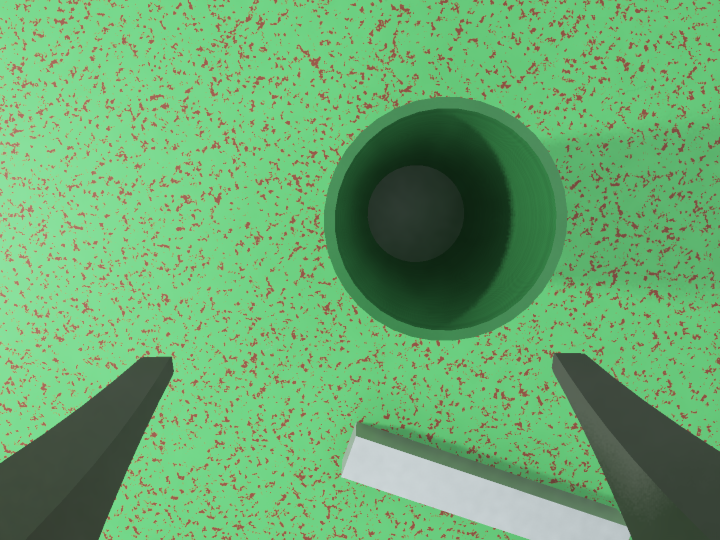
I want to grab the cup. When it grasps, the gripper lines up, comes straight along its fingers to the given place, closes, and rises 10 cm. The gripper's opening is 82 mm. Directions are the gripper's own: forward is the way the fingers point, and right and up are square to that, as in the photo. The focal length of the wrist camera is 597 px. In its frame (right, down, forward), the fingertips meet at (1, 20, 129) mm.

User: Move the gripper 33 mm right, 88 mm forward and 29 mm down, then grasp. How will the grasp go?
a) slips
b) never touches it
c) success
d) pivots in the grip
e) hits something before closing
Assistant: a

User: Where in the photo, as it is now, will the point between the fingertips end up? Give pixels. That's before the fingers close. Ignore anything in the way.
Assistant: (450, 307)

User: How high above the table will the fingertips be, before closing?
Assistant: 82 mm

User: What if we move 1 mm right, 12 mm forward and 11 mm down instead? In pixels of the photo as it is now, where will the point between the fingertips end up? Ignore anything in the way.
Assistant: (365, 376)

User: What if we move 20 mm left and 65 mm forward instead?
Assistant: (297, 257)

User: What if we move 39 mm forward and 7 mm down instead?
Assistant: (362, 312)

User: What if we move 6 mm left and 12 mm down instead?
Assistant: (335, 408)
